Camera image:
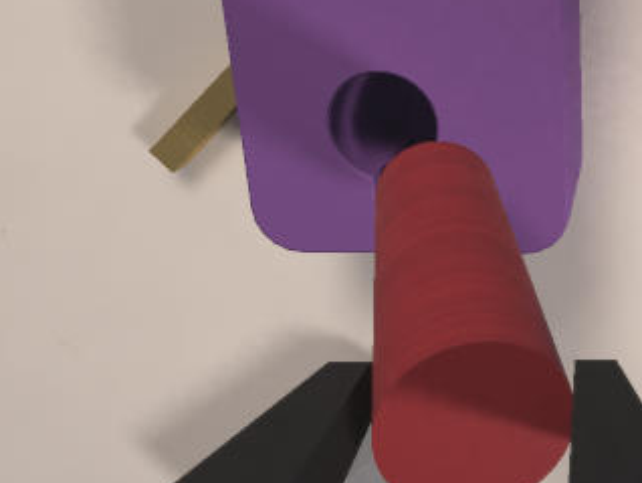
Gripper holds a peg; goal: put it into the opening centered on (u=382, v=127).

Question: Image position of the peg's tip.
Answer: x=436, y=197

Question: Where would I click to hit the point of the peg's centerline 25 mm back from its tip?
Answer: x=445, y=249

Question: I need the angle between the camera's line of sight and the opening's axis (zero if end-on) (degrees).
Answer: 23.4

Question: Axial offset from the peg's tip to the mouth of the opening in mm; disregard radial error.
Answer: 20.5 mm

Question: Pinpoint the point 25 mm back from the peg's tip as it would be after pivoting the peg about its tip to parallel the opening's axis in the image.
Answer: x=402, y=242

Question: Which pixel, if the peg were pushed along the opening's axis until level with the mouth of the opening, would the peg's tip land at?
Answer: x=458, y=168

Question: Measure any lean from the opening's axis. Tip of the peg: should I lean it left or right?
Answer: Right.

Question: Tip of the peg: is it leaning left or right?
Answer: Left.

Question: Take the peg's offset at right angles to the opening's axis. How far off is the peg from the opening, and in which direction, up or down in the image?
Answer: 10.1 mm down

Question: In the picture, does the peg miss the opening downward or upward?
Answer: It misses downward in the picture.

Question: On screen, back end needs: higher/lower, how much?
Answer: Higher, 3.8°

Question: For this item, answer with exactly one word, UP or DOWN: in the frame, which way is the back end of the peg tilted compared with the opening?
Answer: DOWN

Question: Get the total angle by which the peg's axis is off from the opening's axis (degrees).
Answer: 18.3
